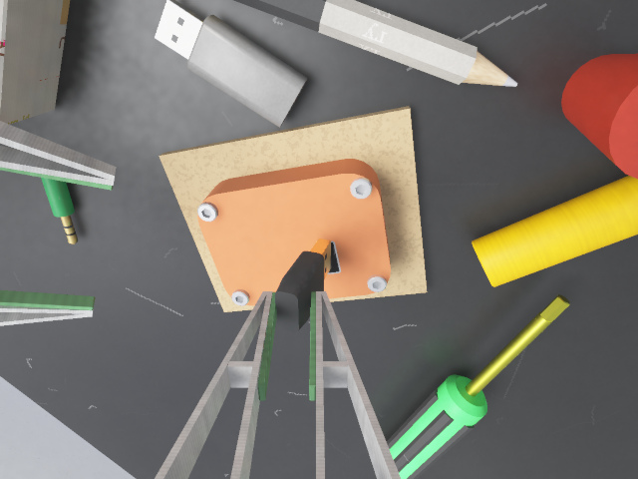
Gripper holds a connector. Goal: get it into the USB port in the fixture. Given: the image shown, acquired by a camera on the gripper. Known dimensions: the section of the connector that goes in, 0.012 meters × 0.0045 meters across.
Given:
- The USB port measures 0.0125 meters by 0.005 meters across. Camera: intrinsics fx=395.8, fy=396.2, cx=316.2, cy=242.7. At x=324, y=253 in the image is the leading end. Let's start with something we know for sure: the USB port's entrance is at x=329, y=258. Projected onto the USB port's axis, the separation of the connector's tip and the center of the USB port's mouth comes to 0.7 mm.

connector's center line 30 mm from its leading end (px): x=292, y=304
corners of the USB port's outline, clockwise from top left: x=319, y=243, x=333, y=242, x=339, y=271, x=326, y=273
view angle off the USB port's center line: 33°
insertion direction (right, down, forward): [0.11, -0.51, 0.85]
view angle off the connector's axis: 36°
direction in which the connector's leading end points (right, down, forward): [0.33, -0.47, 0.82]

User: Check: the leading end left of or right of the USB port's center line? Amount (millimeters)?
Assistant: left, 1.9 mm

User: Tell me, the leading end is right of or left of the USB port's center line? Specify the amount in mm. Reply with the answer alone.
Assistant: left, 1.9 mm

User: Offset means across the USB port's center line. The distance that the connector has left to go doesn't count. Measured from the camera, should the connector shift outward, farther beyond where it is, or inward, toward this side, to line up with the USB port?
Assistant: Outward

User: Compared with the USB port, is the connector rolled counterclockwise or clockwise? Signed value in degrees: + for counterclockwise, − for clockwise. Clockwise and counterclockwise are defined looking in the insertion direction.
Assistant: -12

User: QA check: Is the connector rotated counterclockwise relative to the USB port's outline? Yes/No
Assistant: No

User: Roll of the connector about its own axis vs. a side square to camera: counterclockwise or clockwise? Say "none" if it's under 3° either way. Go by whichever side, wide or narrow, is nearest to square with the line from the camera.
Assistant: counterclockwise

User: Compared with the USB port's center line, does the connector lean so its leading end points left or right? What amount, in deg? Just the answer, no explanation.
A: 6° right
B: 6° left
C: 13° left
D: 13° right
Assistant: D
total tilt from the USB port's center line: 13°
